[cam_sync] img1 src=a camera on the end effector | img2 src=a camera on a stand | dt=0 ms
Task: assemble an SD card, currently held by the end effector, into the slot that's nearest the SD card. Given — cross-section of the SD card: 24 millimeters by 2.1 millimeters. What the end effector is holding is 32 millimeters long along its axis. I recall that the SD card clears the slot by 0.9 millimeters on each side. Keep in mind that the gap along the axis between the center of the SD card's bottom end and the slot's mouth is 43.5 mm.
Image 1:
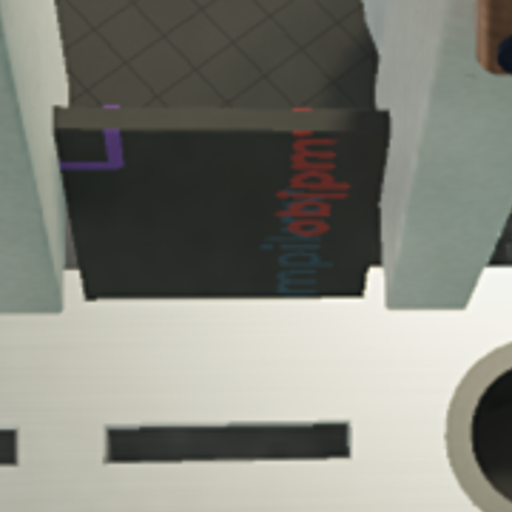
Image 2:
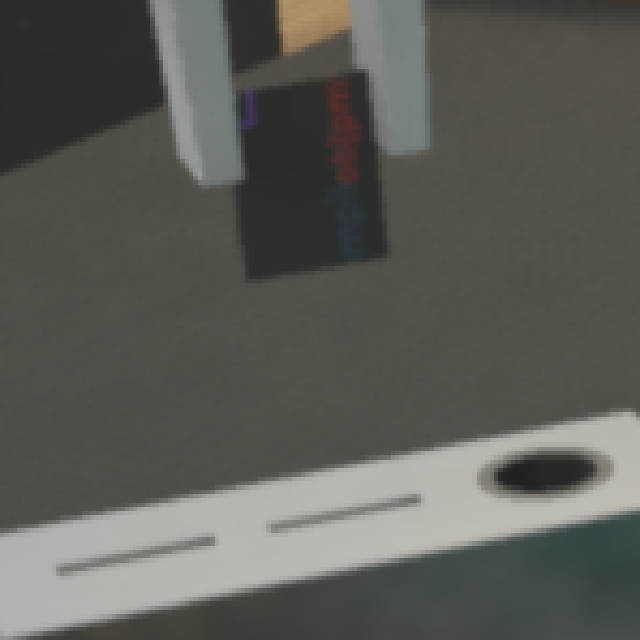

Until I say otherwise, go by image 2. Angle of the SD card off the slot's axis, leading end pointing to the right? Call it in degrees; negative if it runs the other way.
0
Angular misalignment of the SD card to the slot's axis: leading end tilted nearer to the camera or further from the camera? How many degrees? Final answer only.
0 deg
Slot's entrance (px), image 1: (229, 441)
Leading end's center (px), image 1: (226, 289)
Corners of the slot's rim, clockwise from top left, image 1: (106, 426), (348, 422), (349, 456), (106, 461)
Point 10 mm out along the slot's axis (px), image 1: (228, 411)
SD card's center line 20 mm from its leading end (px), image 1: (224, 190)
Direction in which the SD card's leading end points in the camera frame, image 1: [-0.15, 0.35, 0.93]
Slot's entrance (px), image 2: (344, 513)
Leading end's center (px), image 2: (316, 268)
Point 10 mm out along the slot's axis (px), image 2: (338, 457)
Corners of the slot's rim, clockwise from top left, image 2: (267, 524), (416, 494), (422, 502), (272, 532)
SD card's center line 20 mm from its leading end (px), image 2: (303, 152)
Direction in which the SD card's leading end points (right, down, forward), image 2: [0.07, 0.95, 0.31]
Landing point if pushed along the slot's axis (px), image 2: (344, 513)
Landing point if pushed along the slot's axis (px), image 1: (227, 443)
